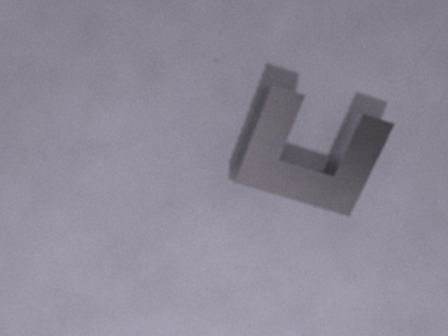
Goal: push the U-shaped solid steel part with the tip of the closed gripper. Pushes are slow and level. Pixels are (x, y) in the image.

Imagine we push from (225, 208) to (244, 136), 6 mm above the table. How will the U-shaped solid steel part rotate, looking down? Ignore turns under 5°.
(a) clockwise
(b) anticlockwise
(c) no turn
a

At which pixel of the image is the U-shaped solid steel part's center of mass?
(304, 159)
